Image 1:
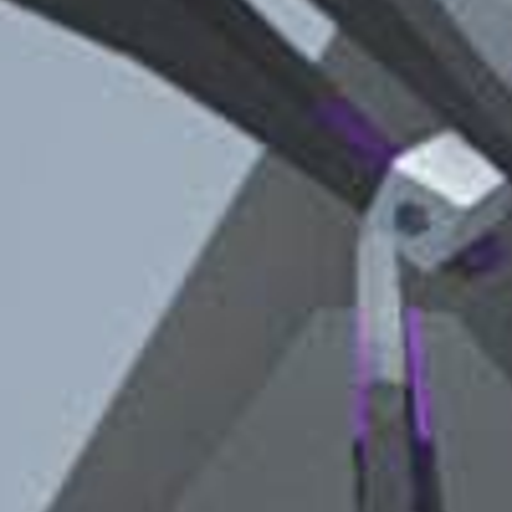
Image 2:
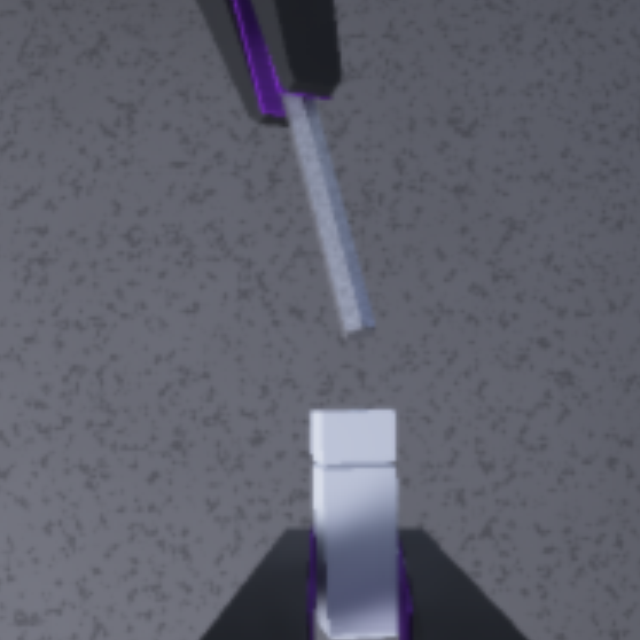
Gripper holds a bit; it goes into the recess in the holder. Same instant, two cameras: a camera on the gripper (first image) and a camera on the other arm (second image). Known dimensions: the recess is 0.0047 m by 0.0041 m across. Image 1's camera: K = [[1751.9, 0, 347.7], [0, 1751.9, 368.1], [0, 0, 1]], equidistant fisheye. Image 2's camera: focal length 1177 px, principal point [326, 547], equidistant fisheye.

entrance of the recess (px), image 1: [411, 218]
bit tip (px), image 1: [376, 248]
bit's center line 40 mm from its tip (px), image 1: [383, 373]
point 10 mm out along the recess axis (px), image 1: [380, 239]
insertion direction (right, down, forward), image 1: [0.36, -0.31, 0.88]
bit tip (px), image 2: [360, 334]
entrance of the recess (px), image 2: [351, 410]
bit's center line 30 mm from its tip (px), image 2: [307, 135]
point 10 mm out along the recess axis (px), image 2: [349, 331]
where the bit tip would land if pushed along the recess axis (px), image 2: [362, 410]
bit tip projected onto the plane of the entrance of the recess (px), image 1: [405, 228]

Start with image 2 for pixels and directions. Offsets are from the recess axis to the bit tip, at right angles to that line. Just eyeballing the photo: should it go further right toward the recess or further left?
It should go further left.

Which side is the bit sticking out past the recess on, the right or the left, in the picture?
right

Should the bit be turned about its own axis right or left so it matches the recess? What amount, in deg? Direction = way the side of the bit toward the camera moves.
Can't tell exactly from this view: probably between 21 degrees left and 11 degrees right. I'd look again from closer, or from another side.

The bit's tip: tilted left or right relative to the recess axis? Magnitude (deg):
right, 12 degrees

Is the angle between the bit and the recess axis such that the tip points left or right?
right

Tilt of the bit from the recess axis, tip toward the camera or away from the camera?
toward

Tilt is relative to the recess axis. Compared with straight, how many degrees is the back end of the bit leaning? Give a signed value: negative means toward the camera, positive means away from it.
+18°
